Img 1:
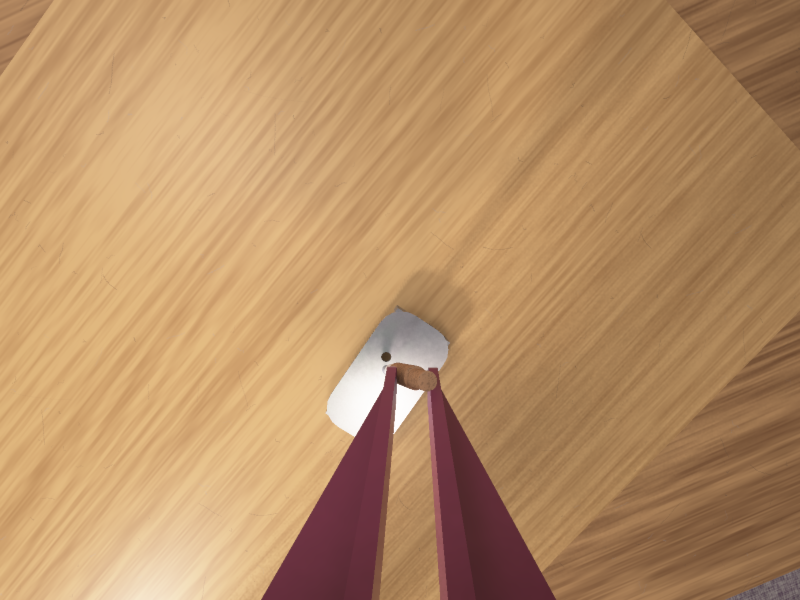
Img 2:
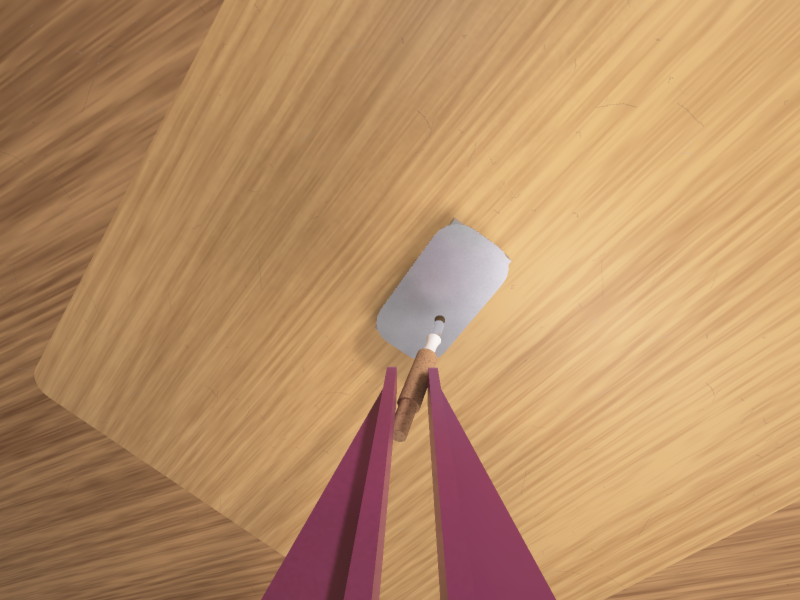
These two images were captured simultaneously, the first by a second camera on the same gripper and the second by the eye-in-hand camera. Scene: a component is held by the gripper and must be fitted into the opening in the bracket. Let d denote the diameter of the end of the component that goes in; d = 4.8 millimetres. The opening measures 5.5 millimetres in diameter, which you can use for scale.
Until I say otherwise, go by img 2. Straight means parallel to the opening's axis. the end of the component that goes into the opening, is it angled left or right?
right

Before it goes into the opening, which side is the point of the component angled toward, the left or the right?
It's angled toward the right.

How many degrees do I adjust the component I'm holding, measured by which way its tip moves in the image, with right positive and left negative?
-12°

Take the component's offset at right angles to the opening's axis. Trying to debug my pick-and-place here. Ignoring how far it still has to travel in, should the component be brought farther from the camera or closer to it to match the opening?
Farther

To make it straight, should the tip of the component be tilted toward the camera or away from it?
The tip should be tilted 16° away from the camera.

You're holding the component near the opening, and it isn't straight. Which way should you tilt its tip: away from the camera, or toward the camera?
away
